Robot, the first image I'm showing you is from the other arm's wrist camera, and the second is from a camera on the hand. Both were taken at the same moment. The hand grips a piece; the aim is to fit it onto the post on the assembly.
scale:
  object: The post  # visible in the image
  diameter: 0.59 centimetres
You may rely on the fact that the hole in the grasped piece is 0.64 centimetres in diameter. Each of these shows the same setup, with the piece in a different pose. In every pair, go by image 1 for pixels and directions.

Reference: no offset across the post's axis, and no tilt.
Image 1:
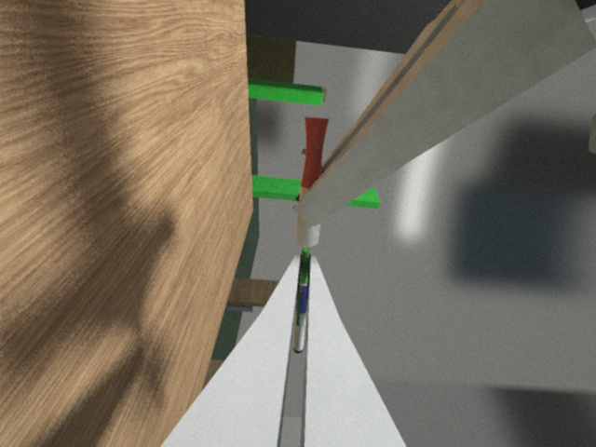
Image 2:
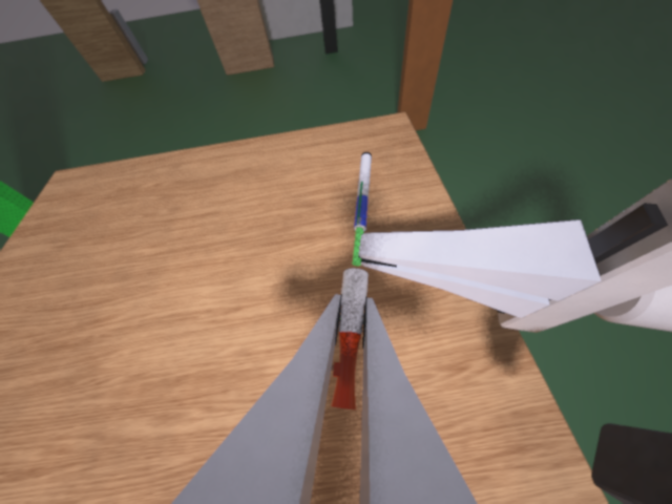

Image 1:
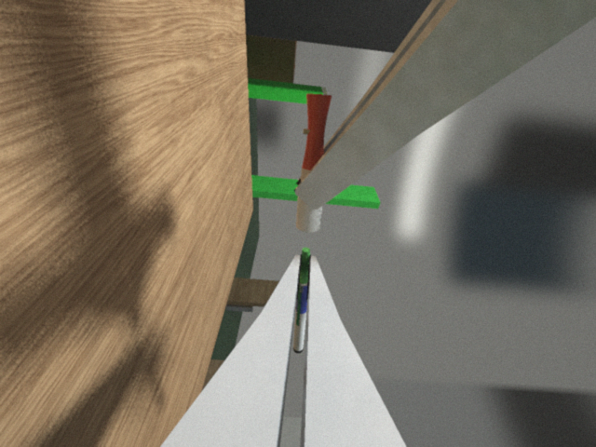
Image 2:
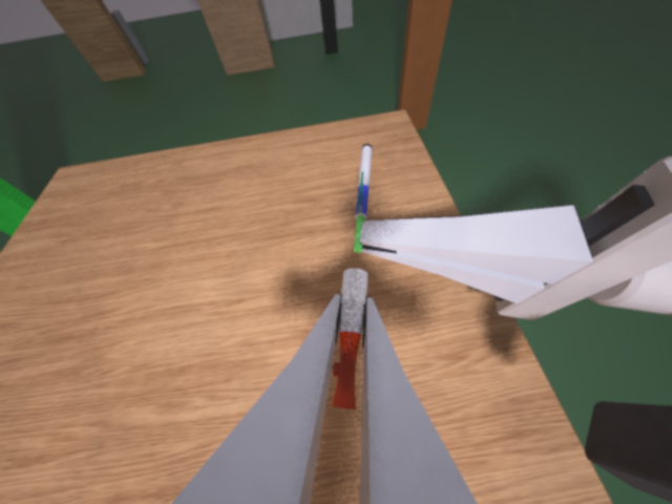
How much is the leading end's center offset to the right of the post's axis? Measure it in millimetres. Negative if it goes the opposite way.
0.0
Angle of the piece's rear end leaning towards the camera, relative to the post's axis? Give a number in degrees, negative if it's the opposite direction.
0.0
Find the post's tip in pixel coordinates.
(306, 249)
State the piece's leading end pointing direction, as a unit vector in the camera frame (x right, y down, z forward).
[-0.06, 0.89, 0.45]

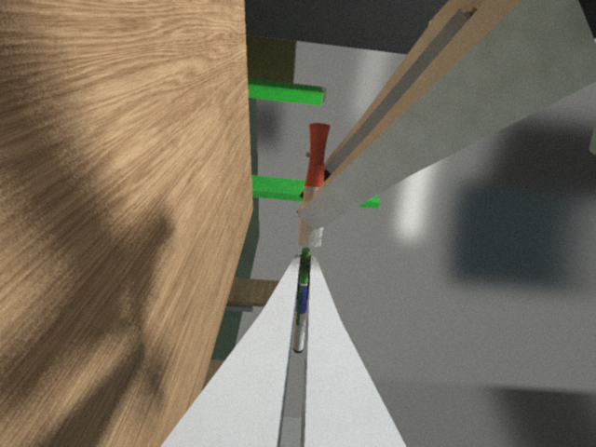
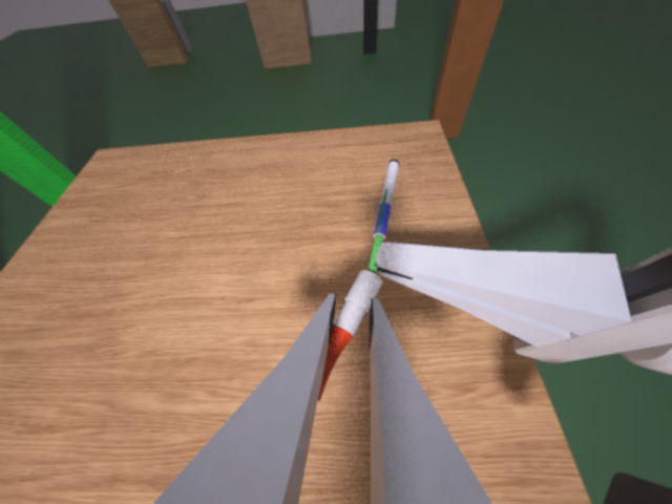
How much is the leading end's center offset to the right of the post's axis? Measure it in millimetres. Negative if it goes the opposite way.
+2.0
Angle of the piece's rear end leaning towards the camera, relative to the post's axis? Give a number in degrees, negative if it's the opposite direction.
-14.8
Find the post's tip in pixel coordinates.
(306, 249)
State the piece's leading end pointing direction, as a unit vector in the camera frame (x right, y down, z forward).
[-0.07, 0.98, 0.20]

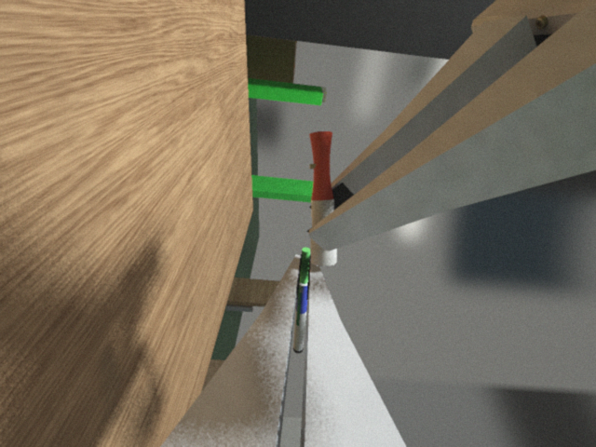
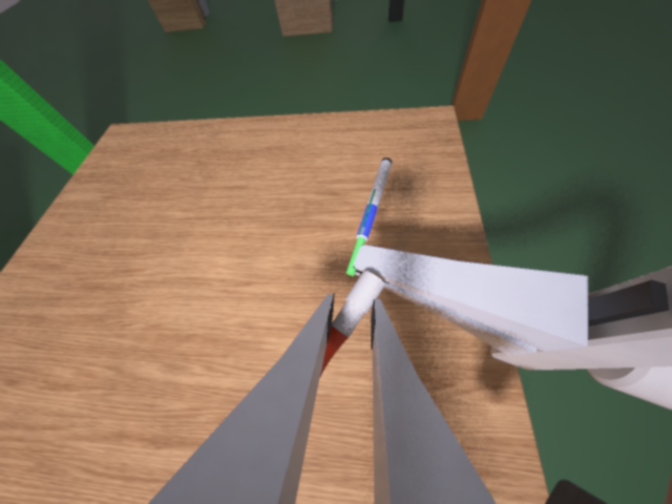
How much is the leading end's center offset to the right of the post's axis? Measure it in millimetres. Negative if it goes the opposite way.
+12.6
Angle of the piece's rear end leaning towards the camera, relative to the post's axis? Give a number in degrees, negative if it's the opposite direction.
-16.5
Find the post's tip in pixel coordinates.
(306, 249)
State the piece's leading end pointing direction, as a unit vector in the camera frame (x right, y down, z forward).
[0.04, 0.99, 0.16]
